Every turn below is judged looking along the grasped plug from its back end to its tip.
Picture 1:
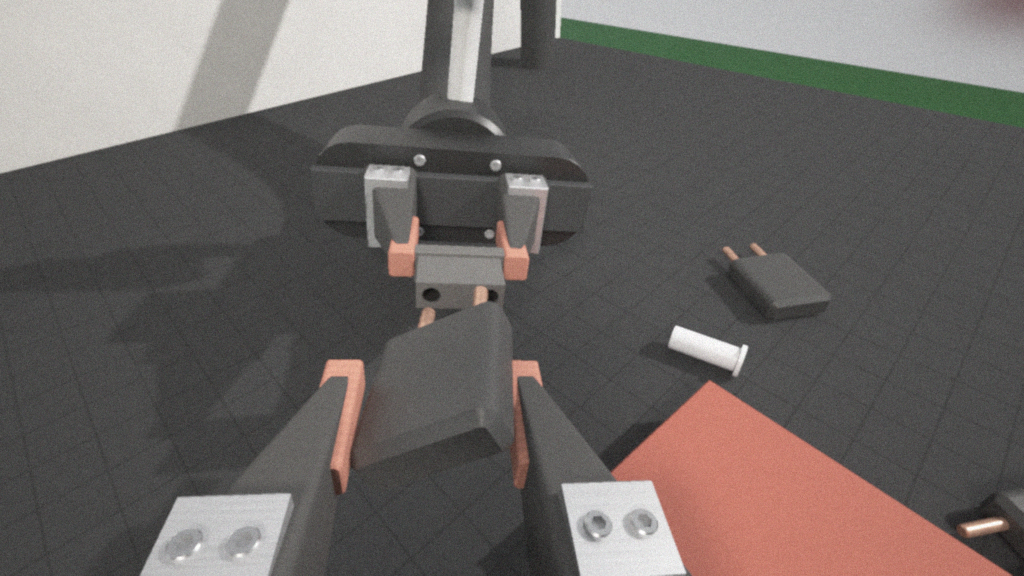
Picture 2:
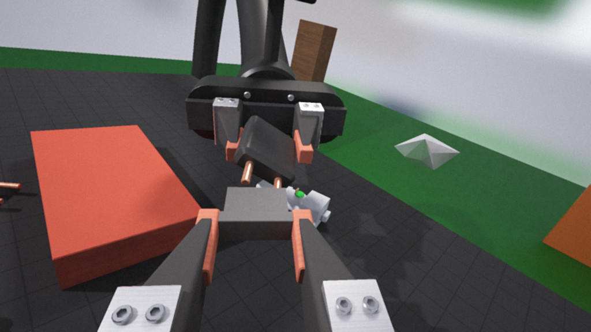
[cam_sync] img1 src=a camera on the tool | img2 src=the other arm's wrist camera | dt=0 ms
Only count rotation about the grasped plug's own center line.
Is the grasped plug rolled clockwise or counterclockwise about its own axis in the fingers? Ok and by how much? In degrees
31° counterclockwise

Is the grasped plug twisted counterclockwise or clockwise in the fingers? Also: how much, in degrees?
31° counterclockwise
